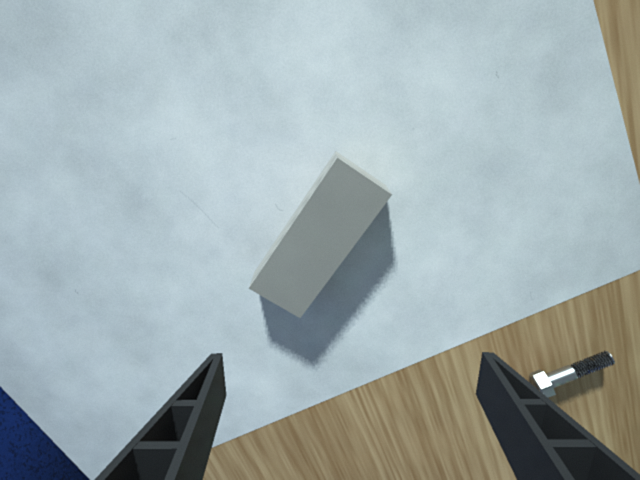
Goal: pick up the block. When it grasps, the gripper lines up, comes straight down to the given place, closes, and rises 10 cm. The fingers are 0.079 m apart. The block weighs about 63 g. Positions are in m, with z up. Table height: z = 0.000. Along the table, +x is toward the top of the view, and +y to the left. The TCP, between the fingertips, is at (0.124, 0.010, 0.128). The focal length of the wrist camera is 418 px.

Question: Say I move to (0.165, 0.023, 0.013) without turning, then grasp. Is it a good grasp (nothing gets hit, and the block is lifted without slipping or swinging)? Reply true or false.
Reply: false

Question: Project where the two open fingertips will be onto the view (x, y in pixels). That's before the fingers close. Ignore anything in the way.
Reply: (240, 170) and (388, 169)
